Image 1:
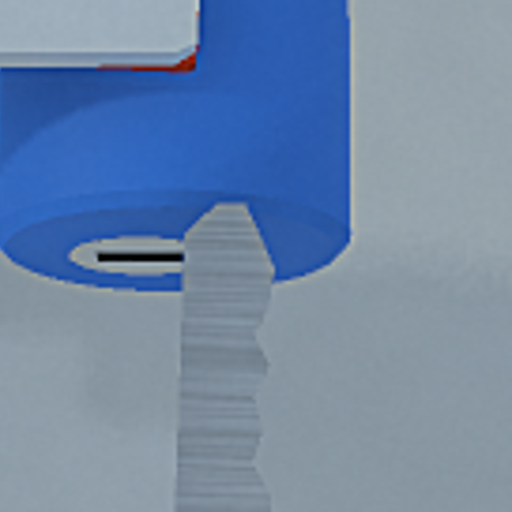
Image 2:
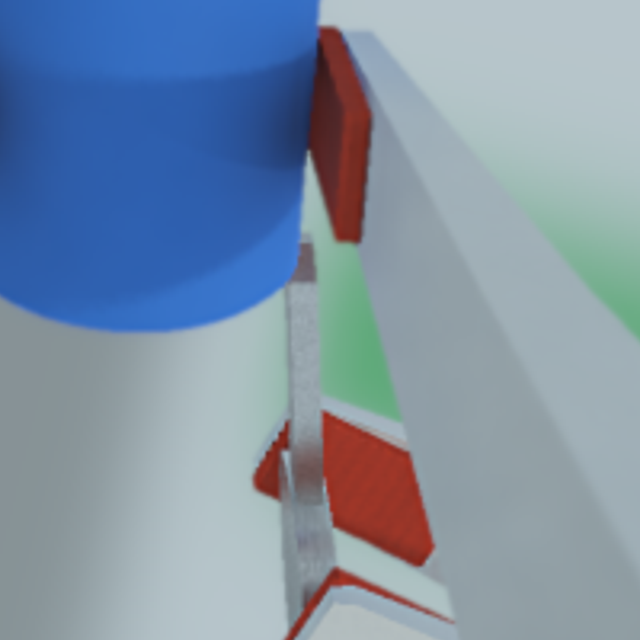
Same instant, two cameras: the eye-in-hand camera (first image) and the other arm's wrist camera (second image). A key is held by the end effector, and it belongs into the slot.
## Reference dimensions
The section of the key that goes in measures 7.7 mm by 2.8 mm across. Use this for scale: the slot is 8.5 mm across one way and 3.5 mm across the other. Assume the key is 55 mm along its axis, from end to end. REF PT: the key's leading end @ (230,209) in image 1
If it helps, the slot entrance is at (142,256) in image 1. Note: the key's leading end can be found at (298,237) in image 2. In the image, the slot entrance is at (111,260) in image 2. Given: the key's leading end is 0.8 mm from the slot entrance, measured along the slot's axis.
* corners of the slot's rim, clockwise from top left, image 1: (96,250), (187,251), (186,261), (97,260)
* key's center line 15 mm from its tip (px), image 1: (226,377)
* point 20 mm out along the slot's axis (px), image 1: (140,465)
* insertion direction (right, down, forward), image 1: [0.01, -0.99, 0.17]
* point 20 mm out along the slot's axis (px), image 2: (102,438)
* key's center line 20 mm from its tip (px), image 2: (304,412)
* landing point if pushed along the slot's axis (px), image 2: (299,231)
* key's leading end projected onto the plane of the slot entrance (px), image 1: (230,200)
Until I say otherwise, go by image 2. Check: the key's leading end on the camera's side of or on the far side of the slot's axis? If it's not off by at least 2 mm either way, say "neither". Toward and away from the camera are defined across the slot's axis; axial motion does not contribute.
far side
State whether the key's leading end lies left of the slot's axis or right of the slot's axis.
right
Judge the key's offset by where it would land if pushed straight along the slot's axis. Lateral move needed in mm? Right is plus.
-18 mm
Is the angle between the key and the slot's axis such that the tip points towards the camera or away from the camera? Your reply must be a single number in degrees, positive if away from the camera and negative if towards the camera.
1
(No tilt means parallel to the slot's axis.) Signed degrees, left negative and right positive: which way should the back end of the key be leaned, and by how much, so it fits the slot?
-6°
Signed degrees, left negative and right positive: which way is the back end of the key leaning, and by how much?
+6°
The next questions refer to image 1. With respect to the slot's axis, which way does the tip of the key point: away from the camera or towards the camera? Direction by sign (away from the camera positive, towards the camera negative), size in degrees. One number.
6
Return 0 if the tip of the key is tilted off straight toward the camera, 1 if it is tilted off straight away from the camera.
1
